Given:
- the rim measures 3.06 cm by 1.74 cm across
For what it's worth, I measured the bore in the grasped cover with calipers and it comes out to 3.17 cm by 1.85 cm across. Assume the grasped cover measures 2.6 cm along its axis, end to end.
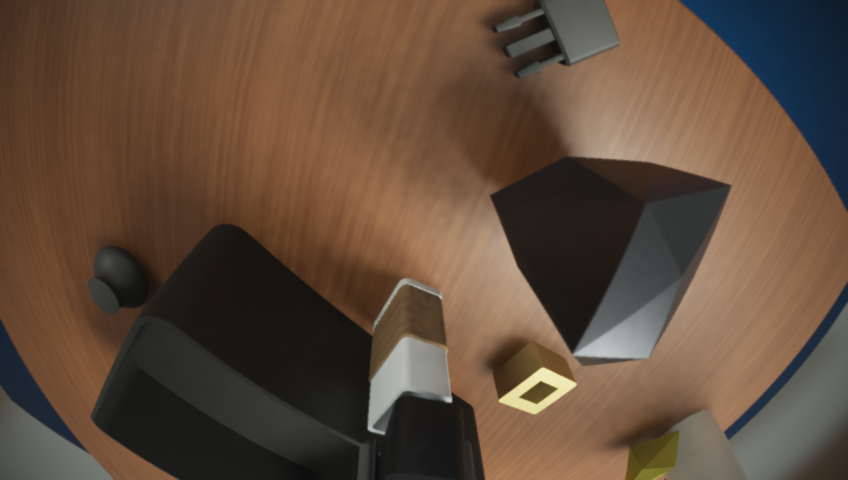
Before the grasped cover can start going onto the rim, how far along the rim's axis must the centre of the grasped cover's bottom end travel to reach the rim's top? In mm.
5 mm
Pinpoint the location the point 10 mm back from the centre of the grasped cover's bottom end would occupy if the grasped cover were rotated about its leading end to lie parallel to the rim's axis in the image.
[420, 456]
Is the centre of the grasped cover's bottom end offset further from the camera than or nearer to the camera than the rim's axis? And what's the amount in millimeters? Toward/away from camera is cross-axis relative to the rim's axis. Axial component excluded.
1 mm further
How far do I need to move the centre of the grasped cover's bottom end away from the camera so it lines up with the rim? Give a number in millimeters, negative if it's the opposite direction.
-1
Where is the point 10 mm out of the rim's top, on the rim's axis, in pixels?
[407, 442]
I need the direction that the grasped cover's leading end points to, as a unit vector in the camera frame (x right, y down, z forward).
[0.04, -0.43, 0.90]
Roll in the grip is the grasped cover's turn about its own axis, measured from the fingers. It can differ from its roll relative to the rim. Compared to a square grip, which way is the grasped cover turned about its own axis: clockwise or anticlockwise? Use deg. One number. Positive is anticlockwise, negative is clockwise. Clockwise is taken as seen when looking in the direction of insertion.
-13
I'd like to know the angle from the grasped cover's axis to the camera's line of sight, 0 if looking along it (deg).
56
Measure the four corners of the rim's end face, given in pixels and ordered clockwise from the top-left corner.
[404, 385], [454, 398], [410, 440], [365, 429]
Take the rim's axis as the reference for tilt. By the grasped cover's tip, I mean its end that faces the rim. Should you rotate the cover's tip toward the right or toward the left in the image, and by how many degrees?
Toward the left, 5°
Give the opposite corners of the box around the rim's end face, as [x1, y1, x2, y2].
[365, 385, 454, 440]
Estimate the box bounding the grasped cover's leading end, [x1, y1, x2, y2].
[379, 392, 466, 457]
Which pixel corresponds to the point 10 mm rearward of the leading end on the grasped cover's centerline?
[417, 454]
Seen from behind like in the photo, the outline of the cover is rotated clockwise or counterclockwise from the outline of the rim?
counterclockwise
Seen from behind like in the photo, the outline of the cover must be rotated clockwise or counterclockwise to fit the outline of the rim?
clockwise
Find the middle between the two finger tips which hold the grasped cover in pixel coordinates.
[415, 445]
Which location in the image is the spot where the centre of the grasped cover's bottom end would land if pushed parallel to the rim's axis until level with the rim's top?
[418, 417]
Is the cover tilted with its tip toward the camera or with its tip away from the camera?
It's tilted 4° with its tip away from the camera.
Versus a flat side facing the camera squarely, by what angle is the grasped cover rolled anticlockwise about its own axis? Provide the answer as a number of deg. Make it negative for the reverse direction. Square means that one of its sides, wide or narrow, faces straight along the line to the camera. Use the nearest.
-11
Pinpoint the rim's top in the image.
[407, 416]
